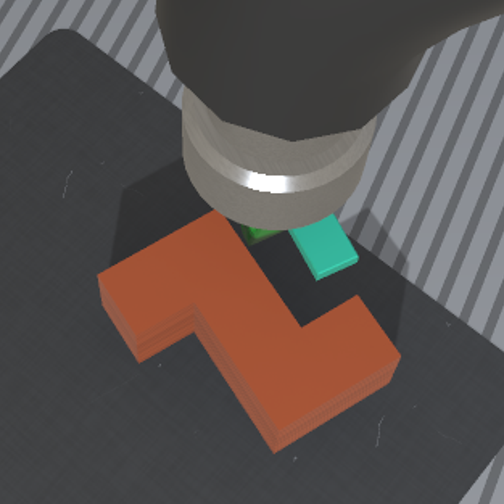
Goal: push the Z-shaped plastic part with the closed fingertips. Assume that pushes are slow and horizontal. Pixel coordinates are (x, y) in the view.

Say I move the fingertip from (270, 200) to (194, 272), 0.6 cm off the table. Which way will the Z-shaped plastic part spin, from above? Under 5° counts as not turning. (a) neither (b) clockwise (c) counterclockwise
c
